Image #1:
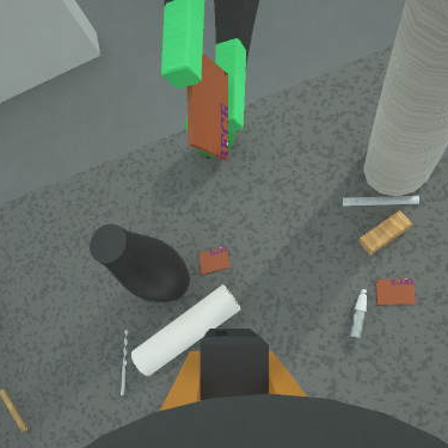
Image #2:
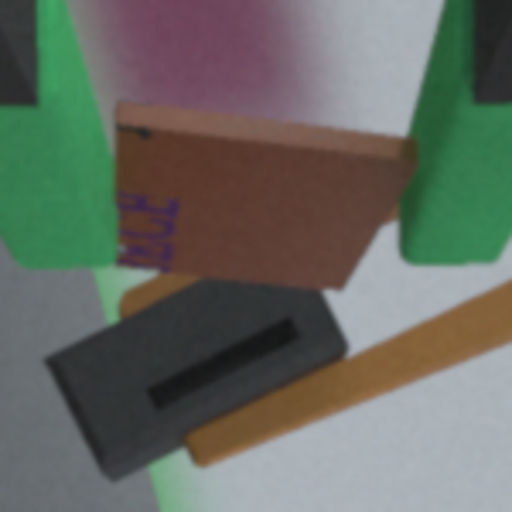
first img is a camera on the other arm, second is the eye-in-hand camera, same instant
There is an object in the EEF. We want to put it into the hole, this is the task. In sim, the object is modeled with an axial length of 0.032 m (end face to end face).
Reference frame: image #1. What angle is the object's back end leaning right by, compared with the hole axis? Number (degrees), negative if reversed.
-0.3
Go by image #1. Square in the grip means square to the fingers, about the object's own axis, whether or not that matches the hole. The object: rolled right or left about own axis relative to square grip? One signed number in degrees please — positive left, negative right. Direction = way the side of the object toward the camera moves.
4.3
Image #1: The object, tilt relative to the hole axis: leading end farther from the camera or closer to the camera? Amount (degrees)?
7.2° farther
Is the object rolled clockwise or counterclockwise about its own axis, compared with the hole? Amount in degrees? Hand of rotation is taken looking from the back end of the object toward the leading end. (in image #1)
30.8° clockwise
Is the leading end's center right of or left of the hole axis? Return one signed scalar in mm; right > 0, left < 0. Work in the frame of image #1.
-4.1
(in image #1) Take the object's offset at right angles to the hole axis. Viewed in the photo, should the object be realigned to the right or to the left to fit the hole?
Right
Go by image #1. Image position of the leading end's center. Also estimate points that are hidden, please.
(209, 153)
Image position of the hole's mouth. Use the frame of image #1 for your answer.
(221, 332)
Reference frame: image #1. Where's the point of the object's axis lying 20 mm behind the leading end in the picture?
(209, 95)
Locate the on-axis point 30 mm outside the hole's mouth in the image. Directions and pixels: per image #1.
(221, 247)
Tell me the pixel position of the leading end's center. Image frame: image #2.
(230, 270)
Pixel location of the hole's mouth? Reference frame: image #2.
(223, 363)
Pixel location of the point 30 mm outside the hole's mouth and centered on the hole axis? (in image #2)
(218, 316)
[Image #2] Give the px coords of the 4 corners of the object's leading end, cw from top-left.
(115, 247), (343, 272), (342, 292), (114, 267)
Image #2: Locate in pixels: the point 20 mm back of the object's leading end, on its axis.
(252, 193)
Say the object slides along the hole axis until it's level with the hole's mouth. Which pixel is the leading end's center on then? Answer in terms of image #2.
(237, 385)
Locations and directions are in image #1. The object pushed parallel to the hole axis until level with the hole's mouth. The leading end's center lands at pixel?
(209, 332)
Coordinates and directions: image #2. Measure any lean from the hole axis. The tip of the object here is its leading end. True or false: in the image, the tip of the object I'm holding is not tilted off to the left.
False
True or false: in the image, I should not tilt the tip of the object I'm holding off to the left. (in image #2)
True
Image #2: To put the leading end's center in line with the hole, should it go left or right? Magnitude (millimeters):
2.2 mm left
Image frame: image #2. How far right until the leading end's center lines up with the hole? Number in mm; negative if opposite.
-2.2
